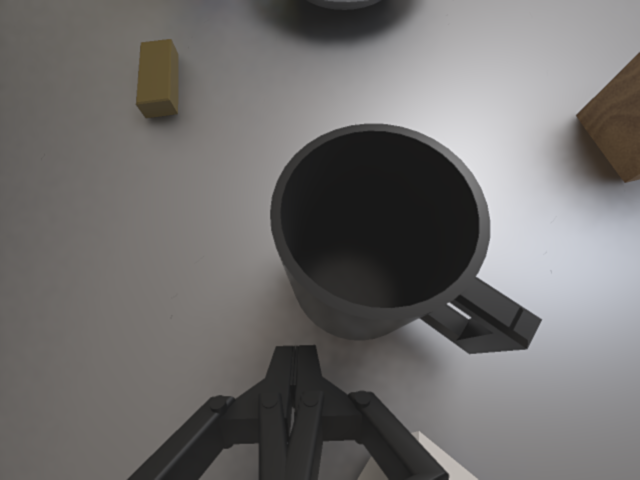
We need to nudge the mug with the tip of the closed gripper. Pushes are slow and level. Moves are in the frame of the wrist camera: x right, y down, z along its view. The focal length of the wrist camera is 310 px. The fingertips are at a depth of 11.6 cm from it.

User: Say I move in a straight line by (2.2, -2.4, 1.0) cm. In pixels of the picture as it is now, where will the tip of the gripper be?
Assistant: (352, 288)

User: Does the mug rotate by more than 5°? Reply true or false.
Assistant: false
